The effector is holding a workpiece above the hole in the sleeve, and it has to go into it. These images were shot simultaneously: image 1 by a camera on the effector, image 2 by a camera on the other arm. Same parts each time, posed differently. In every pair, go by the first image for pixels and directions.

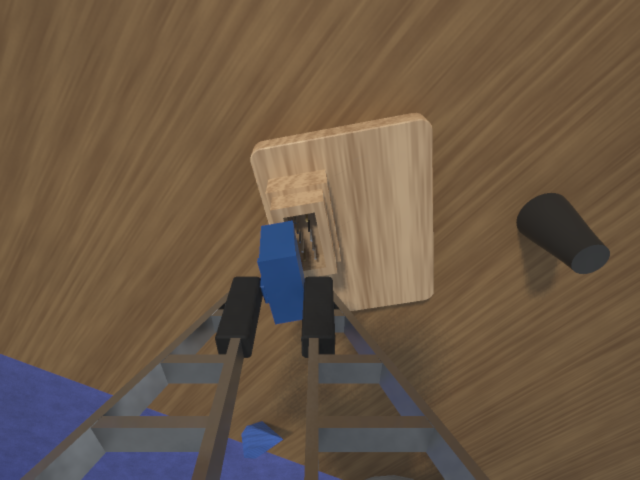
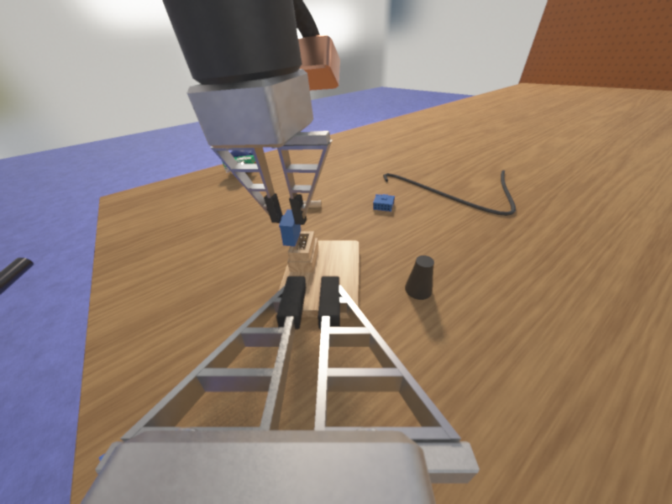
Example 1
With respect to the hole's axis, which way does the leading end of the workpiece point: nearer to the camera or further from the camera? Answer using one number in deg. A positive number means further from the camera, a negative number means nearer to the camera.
1

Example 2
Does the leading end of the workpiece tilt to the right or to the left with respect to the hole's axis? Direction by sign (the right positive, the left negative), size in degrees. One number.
-4

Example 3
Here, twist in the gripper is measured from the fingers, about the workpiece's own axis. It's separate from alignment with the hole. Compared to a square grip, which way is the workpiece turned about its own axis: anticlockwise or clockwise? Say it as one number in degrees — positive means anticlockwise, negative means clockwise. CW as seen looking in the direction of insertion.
8

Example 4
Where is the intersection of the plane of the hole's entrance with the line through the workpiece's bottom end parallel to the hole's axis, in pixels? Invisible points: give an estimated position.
(284, 246)

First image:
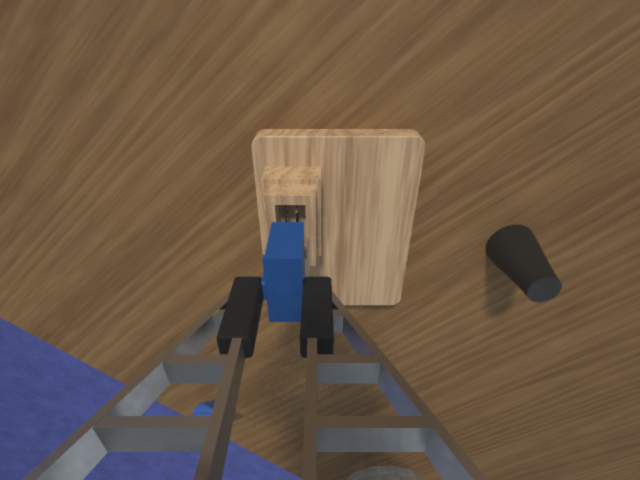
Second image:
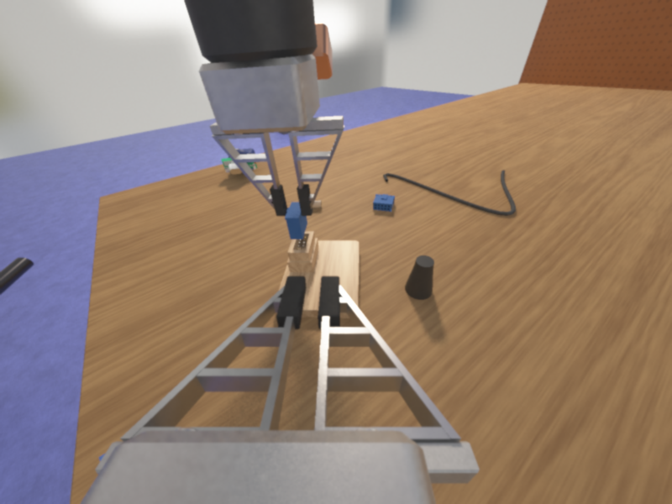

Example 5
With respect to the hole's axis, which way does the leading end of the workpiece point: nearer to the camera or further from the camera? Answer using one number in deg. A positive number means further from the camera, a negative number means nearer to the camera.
0

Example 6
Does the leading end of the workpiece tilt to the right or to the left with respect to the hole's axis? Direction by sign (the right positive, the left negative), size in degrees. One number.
0

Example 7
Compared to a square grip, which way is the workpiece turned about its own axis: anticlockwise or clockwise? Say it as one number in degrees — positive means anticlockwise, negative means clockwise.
0

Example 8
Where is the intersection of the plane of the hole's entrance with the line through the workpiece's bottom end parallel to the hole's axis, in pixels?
(291, 233)

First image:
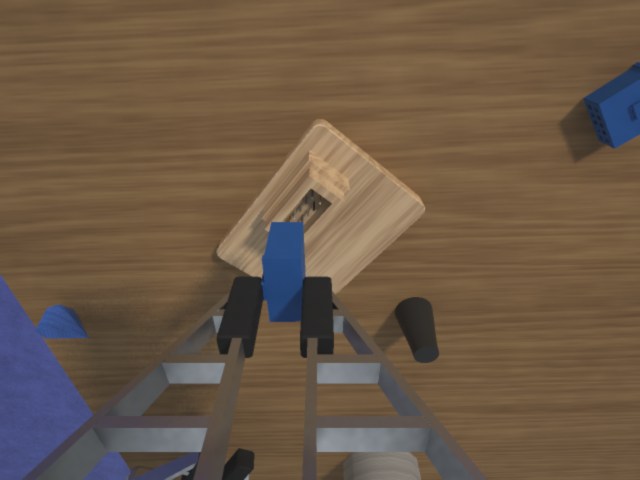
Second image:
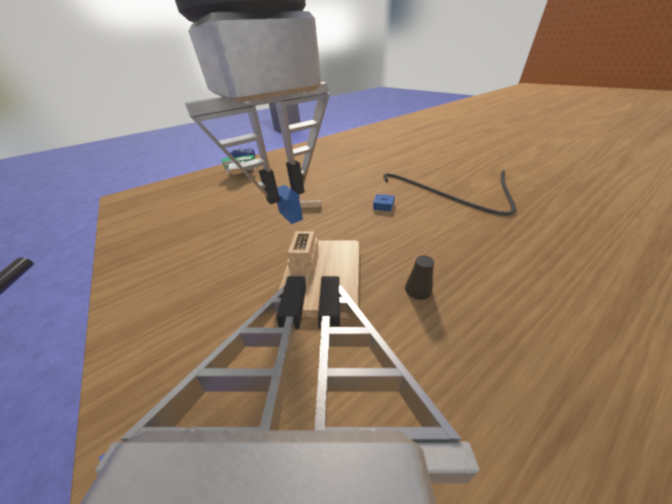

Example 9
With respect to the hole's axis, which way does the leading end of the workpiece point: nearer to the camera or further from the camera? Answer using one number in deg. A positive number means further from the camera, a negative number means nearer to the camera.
0

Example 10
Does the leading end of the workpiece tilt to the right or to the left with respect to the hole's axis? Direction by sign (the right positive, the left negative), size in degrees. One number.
0

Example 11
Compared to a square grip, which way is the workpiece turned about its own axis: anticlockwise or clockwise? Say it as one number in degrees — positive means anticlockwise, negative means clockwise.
1

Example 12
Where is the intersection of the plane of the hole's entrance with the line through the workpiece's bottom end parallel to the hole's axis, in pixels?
(294, 212)
